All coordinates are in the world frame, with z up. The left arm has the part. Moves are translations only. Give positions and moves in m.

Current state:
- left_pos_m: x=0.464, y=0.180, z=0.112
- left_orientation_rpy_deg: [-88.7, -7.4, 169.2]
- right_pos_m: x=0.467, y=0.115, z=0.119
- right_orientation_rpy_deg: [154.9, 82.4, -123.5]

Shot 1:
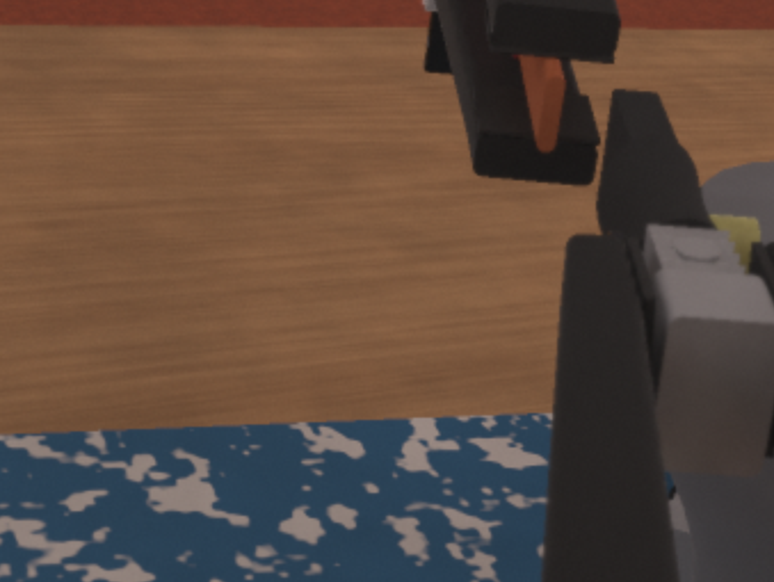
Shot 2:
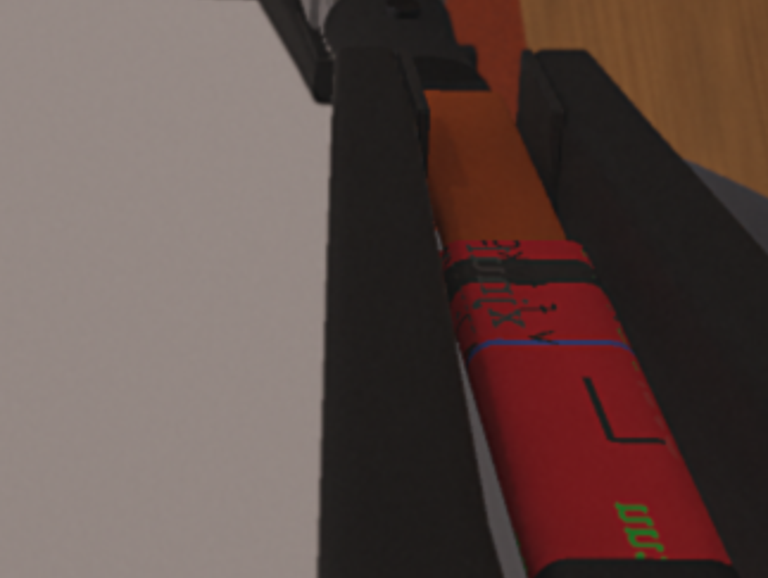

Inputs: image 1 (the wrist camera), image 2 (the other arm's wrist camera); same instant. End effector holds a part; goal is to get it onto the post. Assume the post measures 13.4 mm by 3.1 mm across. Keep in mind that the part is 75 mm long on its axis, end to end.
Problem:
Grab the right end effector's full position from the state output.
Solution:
x=0.467, y=0.115, z=0.119

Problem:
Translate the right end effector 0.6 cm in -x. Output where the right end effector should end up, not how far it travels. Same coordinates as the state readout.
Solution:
x=0.461, y=0.115, z=0.119
